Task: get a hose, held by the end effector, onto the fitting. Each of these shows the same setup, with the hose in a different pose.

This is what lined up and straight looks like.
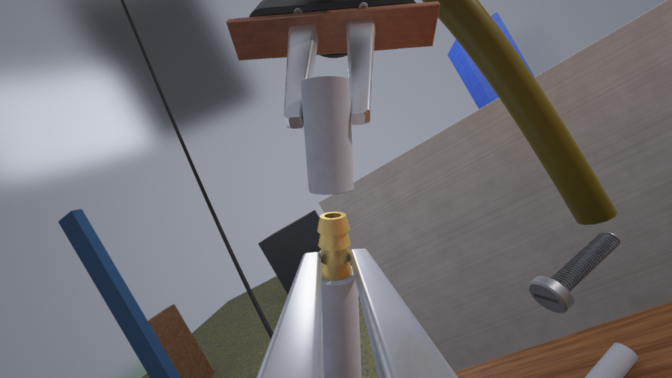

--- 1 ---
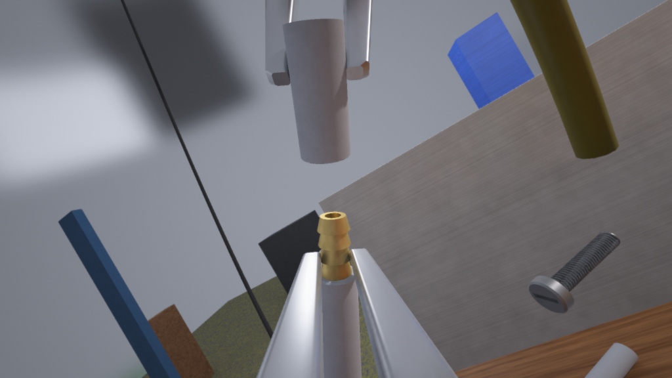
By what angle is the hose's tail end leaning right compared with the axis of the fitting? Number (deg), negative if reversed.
-1.7
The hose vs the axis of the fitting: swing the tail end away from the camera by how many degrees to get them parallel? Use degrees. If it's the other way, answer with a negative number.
14.7
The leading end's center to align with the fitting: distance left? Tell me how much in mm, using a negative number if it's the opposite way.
-1
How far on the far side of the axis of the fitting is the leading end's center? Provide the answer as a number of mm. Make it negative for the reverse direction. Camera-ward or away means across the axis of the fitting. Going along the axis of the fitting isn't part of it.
-6
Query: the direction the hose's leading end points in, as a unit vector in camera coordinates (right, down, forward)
[0.07, 0.90, 0.44]

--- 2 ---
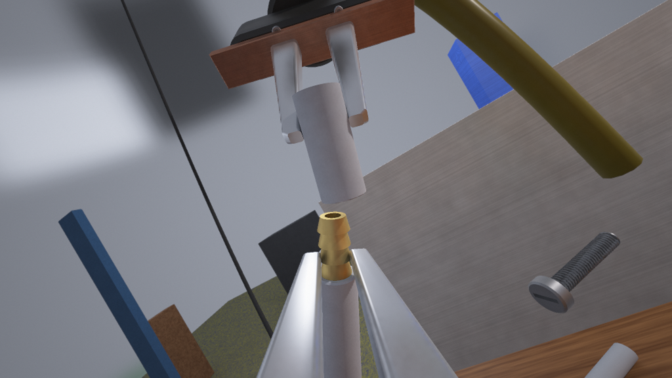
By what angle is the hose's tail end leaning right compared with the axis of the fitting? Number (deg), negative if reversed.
-11.8
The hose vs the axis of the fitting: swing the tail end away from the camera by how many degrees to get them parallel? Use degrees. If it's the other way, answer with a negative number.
-1.3
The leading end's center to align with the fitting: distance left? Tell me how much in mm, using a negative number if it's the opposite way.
4
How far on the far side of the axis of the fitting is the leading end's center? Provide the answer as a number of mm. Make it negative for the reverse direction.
-2
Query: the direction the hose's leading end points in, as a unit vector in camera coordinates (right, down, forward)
[0.26, 0.95, 0.17]

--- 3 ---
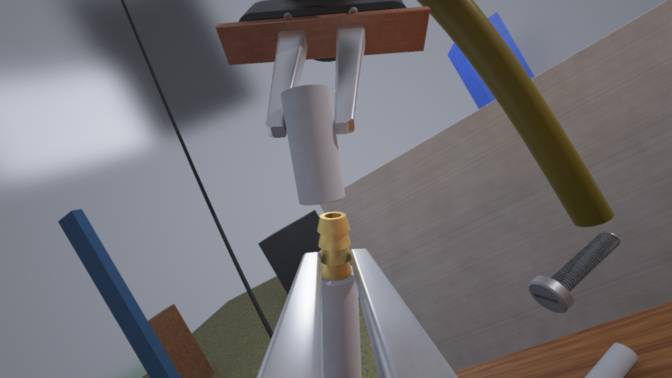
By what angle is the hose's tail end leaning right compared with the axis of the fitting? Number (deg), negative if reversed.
-5.3
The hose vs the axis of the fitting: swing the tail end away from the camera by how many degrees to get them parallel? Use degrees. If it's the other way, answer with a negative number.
-4.0
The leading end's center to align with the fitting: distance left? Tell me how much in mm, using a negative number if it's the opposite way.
-3
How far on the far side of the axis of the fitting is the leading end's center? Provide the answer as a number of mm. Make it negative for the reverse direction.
-3
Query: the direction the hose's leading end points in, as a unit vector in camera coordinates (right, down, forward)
[0.15, 0.98, 0.13]

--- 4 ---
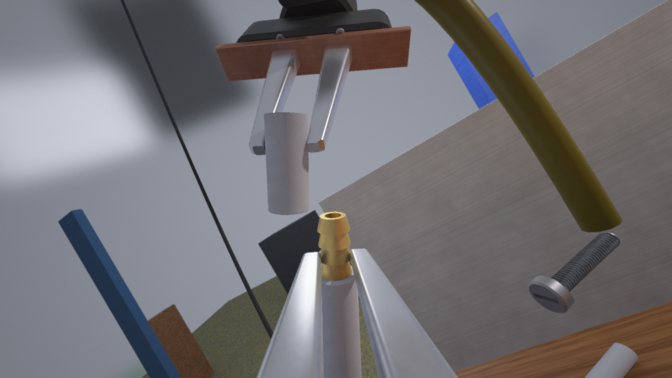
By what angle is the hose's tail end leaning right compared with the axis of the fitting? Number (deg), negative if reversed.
3.1
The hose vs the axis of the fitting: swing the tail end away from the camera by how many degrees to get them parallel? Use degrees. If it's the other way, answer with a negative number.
-1.7
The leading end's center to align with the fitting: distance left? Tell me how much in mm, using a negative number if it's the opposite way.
-15
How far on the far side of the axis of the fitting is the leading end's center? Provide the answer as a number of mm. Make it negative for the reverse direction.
10
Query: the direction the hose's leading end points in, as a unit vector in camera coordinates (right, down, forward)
[0.00, 0.99, 0.16]

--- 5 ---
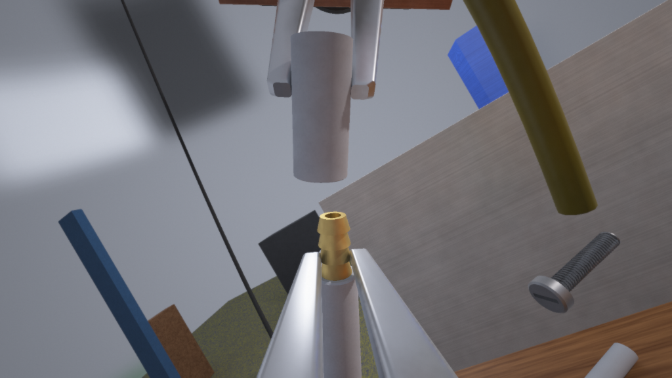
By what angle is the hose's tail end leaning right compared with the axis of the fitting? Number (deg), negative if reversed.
4.4
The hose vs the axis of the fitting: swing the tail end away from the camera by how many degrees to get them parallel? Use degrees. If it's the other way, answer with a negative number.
6.9
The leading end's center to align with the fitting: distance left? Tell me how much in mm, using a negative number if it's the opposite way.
-3
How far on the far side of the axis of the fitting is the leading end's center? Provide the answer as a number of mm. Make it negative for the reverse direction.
-12
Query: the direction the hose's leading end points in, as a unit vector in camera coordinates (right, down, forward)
[-0.03, 0.95, 0.31]

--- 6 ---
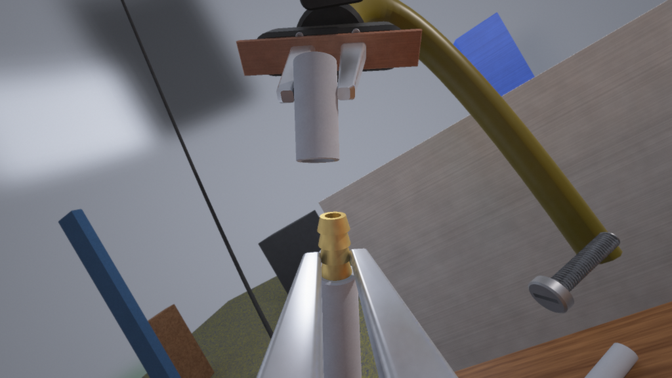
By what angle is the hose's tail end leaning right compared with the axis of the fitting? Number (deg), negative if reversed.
1.9
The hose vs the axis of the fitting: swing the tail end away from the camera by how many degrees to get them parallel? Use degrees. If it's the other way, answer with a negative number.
-10.8
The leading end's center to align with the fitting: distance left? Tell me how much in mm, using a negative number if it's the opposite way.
-4
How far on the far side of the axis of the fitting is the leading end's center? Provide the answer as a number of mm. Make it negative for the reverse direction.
6
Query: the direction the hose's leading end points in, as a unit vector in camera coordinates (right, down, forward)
[0.03, 1.00, 0.01]
